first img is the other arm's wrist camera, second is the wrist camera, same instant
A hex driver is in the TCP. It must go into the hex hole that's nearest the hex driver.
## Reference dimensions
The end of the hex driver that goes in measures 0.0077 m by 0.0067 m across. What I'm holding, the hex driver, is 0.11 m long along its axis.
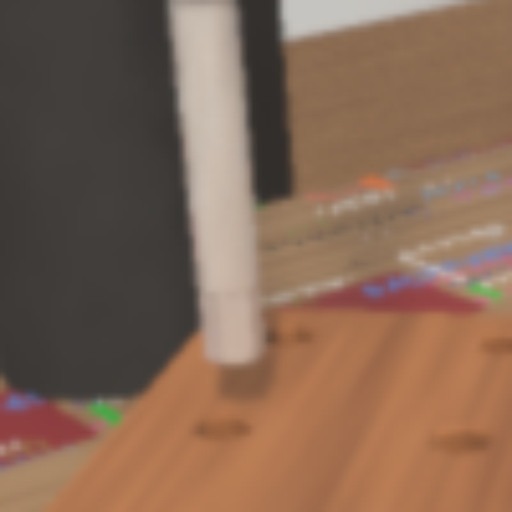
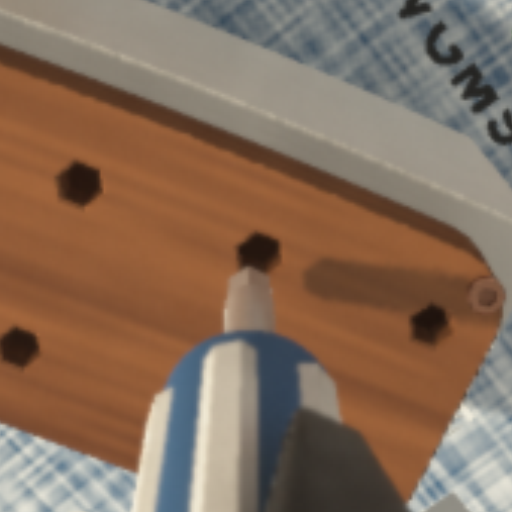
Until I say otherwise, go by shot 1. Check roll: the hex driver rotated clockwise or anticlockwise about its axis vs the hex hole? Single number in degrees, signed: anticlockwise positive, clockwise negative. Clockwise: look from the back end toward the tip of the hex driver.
-3
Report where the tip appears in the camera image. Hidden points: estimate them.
(235, 356)
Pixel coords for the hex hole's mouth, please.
(223, 426)
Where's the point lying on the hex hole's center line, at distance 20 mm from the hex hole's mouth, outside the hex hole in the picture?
(208, 282)
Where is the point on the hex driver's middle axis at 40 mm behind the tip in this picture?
(205, 35)
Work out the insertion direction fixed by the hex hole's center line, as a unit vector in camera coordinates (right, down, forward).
[0.07, 0.87, 0.50]
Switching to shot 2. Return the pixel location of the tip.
(249, 287)
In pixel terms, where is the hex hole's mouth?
(260, 255)
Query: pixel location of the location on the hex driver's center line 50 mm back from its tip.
(249, 410)
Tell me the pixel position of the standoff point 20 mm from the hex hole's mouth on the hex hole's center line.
(261, 292)
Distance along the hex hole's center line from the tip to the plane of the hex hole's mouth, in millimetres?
10 mm
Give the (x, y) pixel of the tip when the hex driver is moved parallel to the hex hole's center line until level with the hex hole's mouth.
(250, 269)
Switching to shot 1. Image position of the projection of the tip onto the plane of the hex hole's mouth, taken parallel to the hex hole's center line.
(242, 429)
